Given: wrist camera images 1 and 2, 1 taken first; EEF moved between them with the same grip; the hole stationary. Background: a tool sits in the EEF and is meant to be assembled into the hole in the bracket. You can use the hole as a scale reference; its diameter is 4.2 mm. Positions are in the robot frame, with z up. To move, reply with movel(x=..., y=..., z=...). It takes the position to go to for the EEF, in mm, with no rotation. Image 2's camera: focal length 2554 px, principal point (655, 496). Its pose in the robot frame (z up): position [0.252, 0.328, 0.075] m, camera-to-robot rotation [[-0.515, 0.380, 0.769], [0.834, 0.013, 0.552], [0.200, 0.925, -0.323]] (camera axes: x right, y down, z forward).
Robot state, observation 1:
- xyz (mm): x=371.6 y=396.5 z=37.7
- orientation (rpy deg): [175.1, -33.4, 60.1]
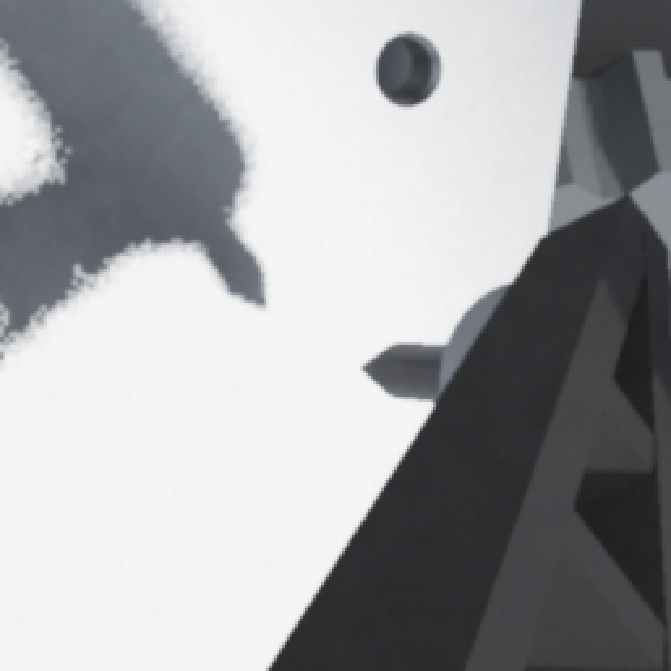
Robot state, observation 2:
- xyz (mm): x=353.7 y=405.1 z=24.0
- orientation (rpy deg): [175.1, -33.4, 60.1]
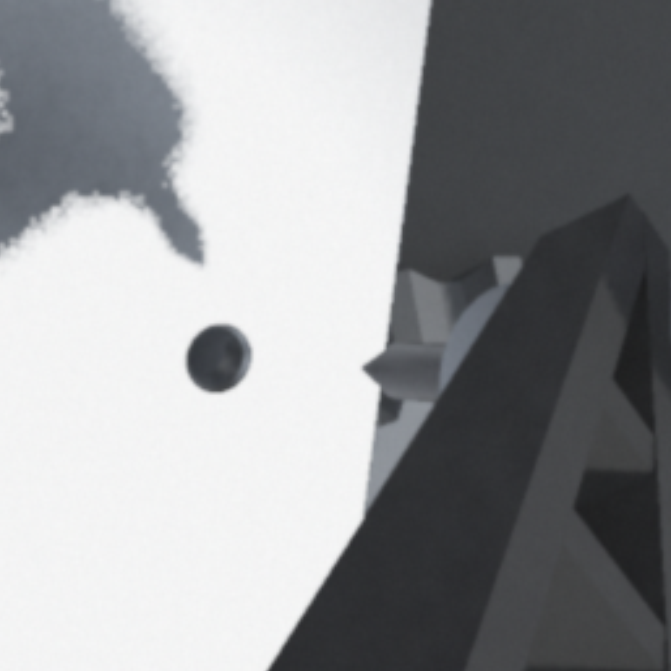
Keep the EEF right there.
movel(x=353.7, y=405.1, z=24.0)
